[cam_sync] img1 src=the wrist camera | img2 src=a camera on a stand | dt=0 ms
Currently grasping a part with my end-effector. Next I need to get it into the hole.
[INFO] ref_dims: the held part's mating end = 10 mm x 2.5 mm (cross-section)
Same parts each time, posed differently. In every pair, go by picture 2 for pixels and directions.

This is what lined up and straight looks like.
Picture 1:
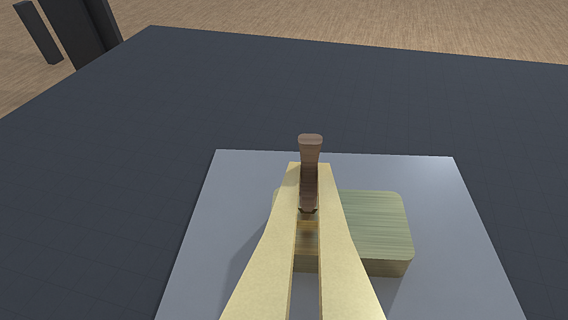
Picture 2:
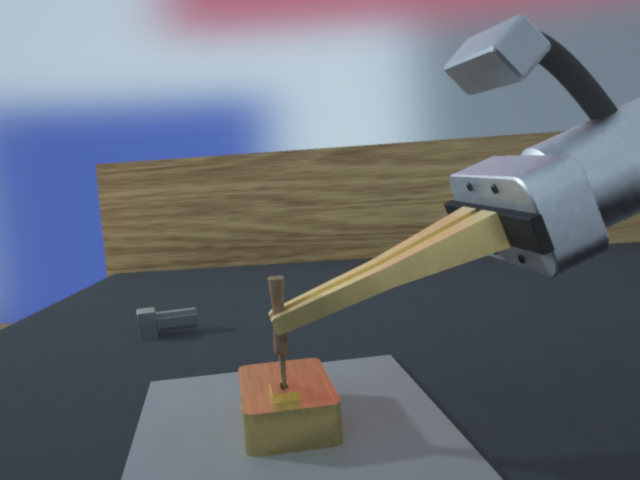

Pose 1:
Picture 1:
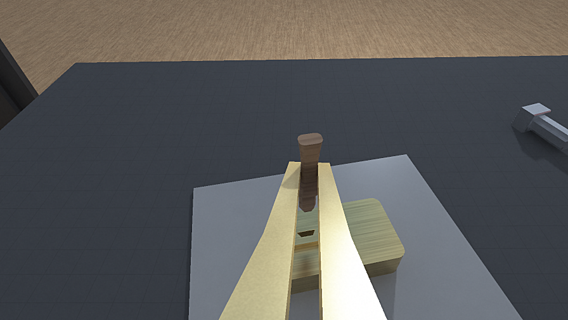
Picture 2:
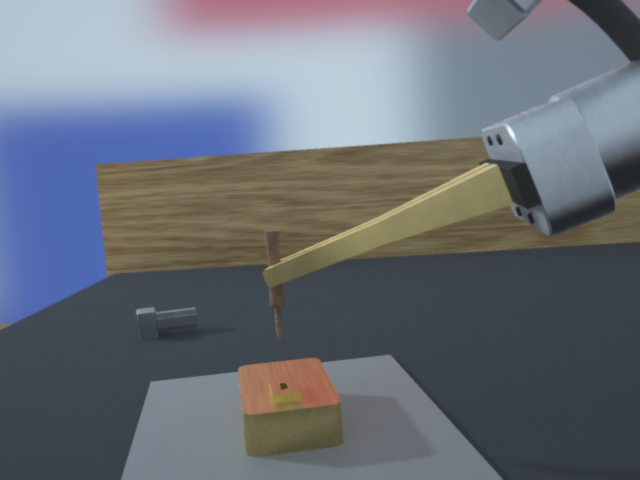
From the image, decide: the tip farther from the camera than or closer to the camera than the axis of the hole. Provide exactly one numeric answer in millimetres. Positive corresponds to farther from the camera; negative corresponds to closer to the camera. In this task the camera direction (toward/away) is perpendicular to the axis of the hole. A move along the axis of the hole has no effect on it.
0
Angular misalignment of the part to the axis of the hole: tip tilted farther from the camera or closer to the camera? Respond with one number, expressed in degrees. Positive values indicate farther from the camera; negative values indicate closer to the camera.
0
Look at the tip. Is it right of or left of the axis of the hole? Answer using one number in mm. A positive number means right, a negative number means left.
0
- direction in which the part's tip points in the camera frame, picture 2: [0.07, 0.99, 0.11]

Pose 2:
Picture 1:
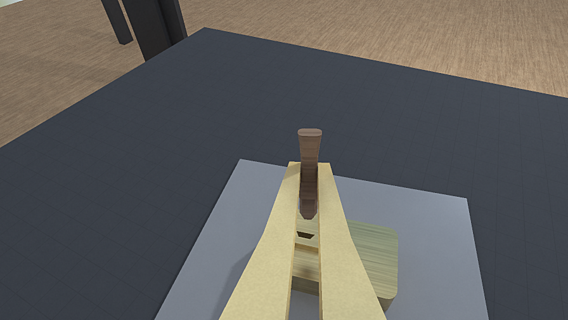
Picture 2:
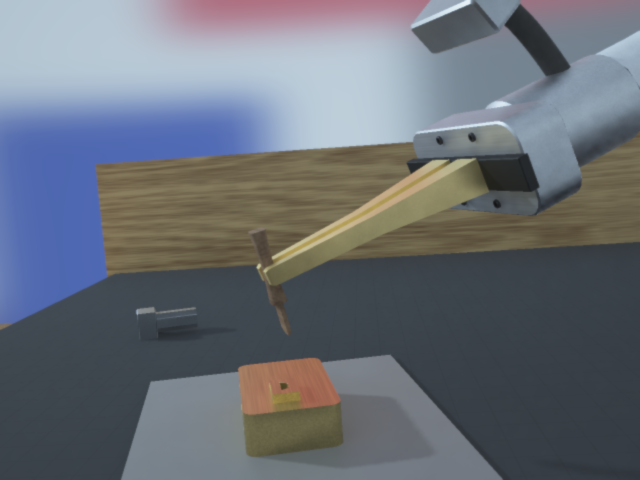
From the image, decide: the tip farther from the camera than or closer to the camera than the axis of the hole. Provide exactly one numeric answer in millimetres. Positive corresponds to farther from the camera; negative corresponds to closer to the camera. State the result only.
3
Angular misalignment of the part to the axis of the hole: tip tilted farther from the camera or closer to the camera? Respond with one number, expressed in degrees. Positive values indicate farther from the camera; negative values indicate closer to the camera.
4
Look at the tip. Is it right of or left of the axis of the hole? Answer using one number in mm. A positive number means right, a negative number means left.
4
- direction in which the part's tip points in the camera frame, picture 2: [0.27, 0.94, 0.19]

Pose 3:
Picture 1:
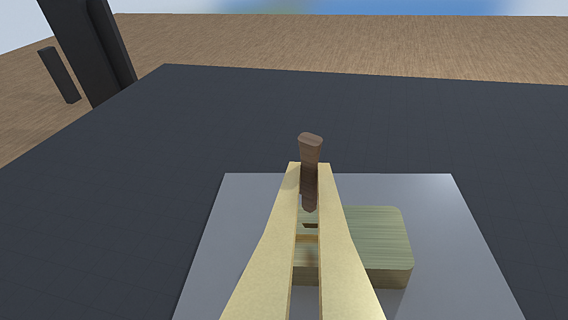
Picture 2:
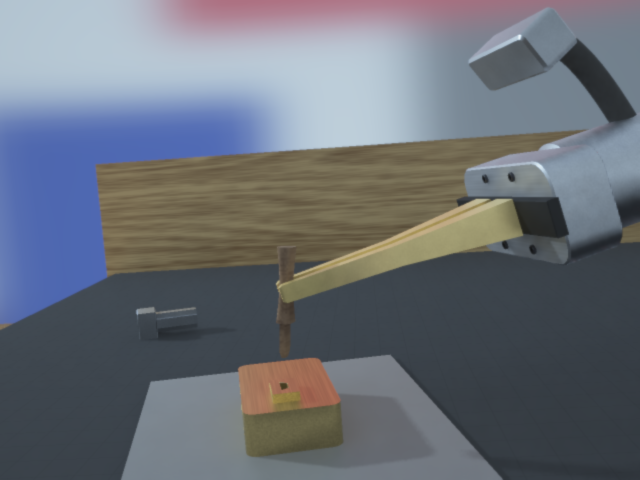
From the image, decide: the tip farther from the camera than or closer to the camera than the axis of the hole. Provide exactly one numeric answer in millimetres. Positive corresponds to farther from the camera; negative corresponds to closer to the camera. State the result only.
-2
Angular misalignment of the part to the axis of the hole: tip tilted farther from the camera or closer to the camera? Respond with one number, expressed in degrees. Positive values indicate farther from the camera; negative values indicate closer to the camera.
-3
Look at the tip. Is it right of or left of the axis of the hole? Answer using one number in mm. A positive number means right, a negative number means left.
2
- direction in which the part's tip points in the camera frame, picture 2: [-0.02, 1.00, 0.05]
